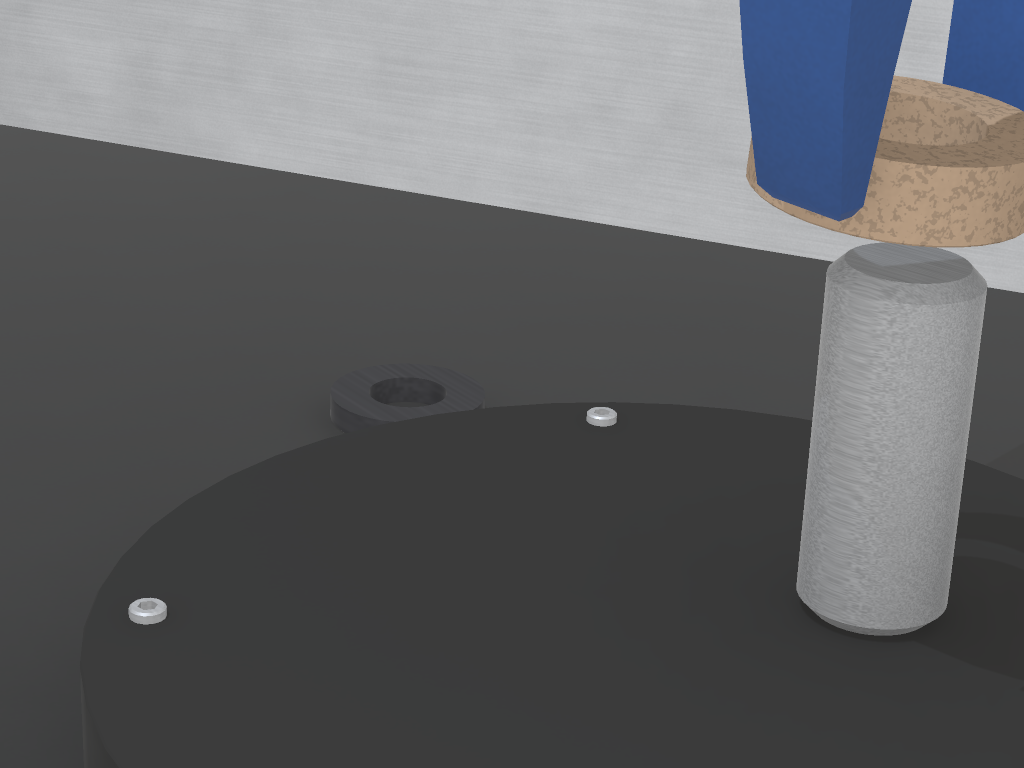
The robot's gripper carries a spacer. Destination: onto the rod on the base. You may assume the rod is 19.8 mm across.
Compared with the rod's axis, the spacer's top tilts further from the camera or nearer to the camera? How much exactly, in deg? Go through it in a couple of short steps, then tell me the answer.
If it were straight, the spacer would be seen about 73° from end-on
It's seen about 71° from end-on
Its top leans 73 - 71 = 2° nearer to the camera, so its leading end points further from the camera
So: Nearer, 2 deg
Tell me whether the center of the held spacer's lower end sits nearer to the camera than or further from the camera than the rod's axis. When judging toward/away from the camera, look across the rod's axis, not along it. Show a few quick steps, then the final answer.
Leading end at x=889, y=194, rod at x=908, y=262
Gap along the axis ≈ 7.7 mm
Pushed straight on, it lands at x=883, y=252
Its miss has a component of 7.4 px further from the camera
Scale that way ≈ 2.49 px/mm
Offset = 7.4 / 2.49 = 3.0 mm
So: Further
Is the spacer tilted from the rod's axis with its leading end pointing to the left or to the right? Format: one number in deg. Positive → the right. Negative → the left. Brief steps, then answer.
Leading end at x=889, y=194
10 mm back along its center line: x=903, y=117
If it were straight, that would be at x=898, y=116
The difference has a component of 5.8 px to the right
At about 8.26 px/mm, that's 5.8 / 8.26 = 0.7 mm
Its top leans asin(0.7 / 10) = 4° that way, so its leading end points to the left
So: -4
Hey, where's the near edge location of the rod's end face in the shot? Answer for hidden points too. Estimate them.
x=906, y=282
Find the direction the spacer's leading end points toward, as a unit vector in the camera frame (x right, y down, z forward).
[-0.10, 0.90, 0.42]
